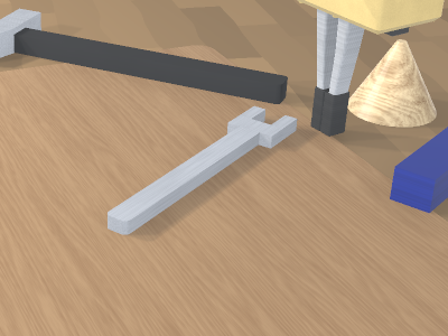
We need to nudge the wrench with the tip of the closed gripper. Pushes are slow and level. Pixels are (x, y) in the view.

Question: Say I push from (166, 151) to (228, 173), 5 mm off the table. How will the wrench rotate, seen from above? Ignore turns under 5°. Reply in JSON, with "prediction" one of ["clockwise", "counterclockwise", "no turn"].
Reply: {"prediction": "counterclockwise"}
